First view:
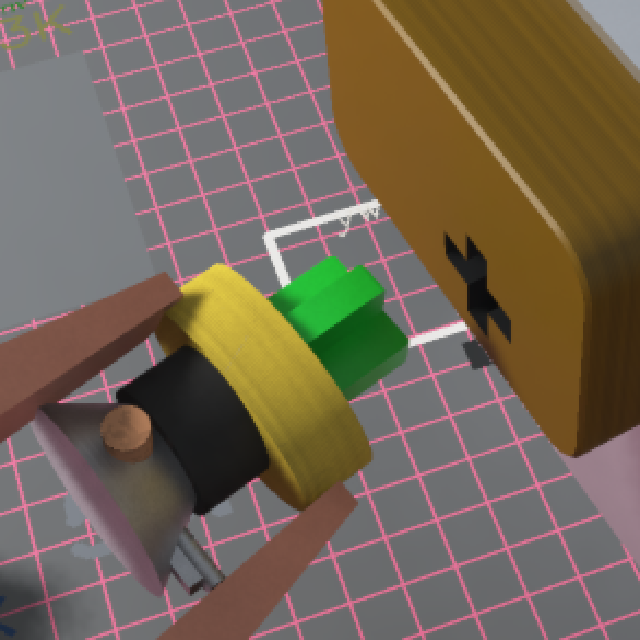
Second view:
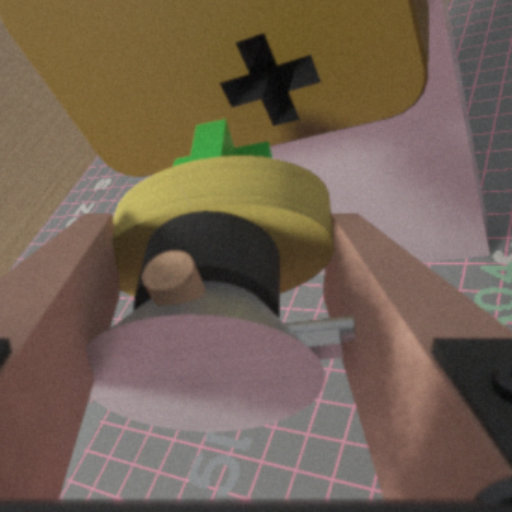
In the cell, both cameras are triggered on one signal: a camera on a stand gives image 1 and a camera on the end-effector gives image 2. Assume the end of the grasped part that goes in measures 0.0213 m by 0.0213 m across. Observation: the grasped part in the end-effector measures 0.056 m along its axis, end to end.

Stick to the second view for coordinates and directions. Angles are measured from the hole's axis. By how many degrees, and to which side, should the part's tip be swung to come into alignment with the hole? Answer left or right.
8 degrees, right
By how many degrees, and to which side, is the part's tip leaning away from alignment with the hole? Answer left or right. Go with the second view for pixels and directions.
8 degrees, left
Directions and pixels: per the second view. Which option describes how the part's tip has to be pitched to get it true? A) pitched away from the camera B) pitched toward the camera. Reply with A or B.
B
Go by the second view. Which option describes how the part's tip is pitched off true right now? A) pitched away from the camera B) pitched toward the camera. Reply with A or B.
A
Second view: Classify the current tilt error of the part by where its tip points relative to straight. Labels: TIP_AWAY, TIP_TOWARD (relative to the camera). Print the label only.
TIP_AWAY
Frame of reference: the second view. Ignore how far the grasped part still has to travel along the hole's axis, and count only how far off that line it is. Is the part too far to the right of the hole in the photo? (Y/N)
N
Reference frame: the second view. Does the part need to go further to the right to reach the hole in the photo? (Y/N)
Y
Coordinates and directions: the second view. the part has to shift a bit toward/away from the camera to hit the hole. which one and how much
toward, 12.4 mm
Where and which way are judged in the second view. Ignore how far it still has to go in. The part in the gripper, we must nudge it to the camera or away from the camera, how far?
To the camera, 12.4 mm.
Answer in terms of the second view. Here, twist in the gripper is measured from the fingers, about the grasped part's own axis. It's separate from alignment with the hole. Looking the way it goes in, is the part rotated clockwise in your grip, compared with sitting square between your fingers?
No
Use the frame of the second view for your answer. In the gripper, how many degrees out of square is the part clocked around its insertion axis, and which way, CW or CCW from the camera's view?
16° CCW
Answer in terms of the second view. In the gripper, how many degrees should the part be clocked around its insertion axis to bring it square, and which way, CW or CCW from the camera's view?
16° CW
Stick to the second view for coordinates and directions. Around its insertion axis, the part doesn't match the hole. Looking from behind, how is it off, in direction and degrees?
Clockwise by 10°
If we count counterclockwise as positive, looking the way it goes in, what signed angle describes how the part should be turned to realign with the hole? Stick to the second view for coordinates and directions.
10°
